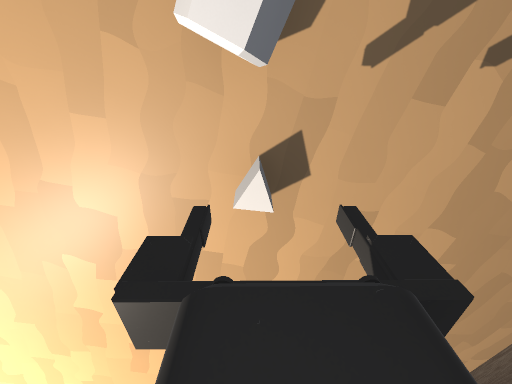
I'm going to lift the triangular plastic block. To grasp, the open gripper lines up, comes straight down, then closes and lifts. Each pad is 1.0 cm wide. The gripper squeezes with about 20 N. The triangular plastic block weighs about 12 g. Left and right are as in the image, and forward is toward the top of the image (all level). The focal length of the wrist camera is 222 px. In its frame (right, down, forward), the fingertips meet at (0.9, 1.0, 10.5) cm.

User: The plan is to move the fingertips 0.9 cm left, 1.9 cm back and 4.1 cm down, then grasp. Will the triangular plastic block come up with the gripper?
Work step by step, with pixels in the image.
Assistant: Open fingertips: (210, 202) and (298, 202)
Their height above the table: 3.7 cm
Way in: clear.
Between the pads: nothing. They close 1.0 cm short of it.
Answer: No.
